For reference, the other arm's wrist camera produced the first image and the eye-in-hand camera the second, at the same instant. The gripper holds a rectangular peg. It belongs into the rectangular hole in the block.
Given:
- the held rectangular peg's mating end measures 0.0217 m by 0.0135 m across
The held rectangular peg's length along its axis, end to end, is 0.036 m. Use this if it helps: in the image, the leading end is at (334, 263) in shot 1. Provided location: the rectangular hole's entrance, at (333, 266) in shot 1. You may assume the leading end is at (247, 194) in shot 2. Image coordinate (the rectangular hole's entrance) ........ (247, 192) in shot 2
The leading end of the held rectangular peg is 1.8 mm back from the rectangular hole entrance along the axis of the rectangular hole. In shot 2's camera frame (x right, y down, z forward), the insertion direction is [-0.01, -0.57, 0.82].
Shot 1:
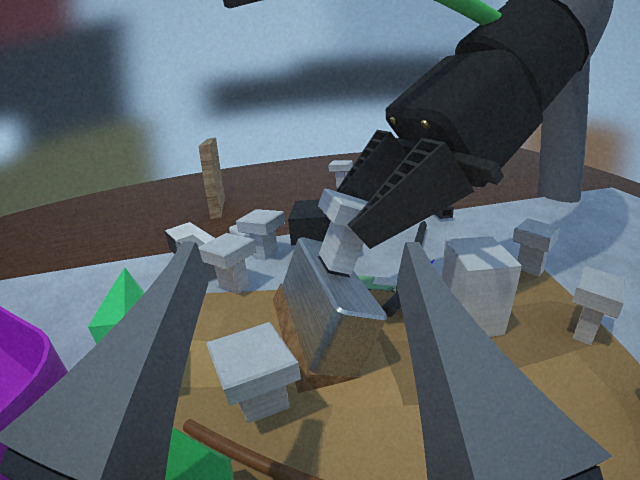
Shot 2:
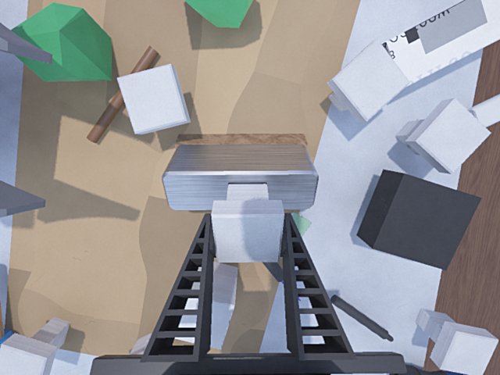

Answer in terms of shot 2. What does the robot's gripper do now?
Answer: It's lined up and straight, so slide it straight in.

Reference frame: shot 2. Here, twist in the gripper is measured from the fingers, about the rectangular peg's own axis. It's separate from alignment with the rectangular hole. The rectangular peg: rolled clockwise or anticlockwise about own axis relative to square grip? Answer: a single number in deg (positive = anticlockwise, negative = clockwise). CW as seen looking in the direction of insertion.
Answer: 0
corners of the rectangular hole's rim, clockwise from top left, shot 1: (317, 255), (338, 260), (350, 277), (327, 273)
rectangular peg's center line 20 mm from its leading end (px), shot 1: (347, 230)
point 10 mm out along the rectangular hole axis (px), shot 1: (339, 250)
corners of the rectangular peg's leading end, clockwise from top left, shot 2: (228, 184), (267, 184), (266, 203), (229, 203)
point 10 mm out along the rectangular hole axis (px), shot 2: (247, 203)
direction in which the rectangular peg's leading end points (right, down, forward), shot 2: [-0.01, -0.57, 0.82]
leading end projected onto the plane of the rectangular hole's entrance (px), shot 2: (247, 192)
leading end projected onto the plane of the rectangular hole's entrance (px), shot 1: (333, 266)

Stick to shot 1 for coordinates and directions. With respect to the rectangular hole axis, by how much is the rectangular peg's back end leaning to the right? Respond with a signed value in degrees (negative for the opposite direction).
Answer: 0
